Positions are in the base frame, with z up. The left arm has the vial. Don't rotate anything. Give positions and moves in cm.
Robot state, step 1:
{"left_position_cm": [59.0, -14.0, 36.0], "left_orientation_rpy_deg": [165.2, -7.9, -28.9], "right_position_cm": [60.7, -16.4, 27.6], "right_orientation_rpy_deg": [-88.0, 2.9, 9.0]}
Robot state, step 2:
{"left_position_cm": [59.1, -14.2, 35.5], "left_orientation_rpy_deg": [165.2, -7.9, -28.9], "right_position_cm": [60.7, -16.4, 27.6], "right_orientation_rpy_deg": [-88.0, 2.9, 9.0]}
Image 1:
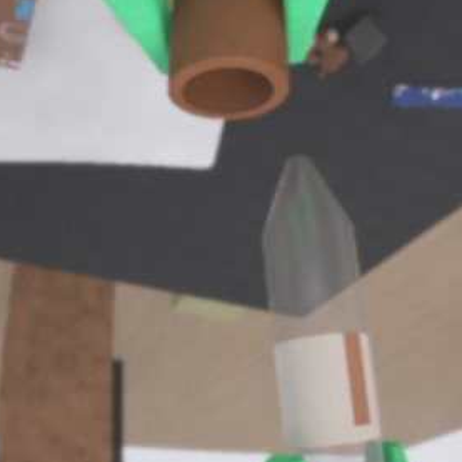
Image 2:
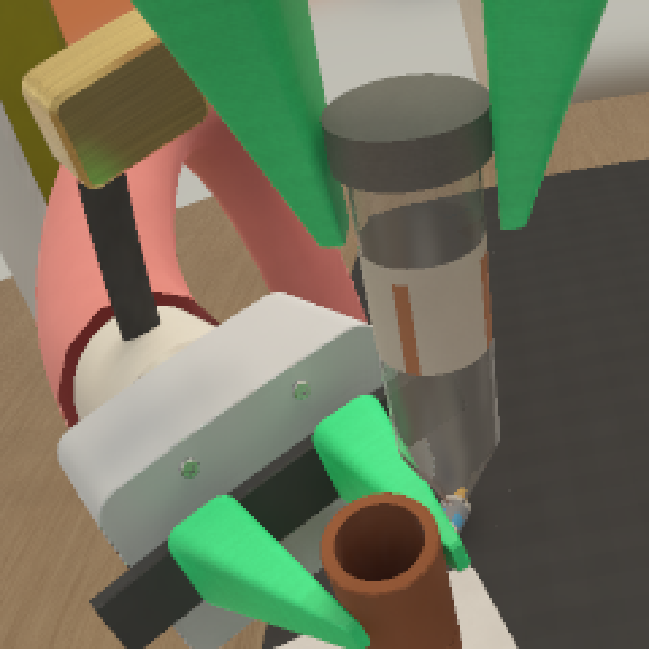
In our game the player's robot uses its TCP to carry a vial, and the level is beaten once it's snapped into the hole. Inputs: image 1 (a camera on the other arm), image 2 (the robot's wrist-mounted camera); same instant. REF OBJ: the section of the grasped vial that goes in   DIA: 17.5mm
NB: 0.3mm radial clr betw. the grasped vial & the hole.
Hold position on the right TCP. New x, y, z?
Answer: [60.7, -16.4, 27.6]
